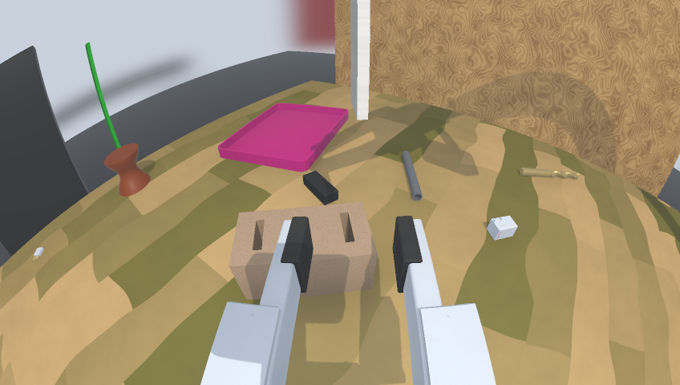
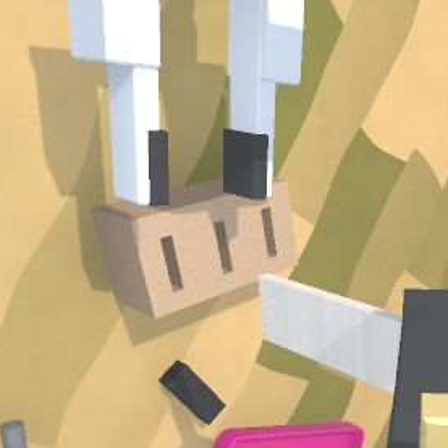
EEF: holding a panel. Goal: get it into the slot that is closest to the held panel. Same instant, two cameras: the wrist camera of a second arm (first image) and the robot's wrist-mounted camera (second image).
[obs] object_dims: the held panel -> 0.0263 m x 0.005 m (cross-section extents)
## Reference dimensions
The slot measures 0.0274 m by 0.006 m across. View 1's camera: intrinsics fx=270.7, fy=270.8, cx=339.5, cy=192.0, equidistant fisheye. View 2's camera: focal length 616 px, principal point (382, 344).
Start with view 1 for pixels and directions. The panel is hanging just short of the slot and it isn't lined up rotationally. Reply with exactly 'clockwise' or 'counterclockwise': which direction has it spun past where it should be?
clockwise
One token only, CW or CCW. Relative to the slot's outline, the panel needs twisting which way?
CCW
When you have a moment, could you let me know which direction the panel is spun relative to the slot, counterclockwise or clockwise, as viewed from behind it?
Clockwise
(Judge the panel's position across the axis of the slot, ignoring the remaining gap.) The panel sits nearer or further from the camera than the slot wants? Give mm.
Further, 1.2 mm.
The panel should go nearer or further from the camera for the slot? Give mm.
Nearer, 1.2 mm.
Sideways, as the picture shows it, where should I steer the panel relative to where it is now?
Further left
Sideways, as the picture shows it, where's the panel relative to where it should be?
Too far right
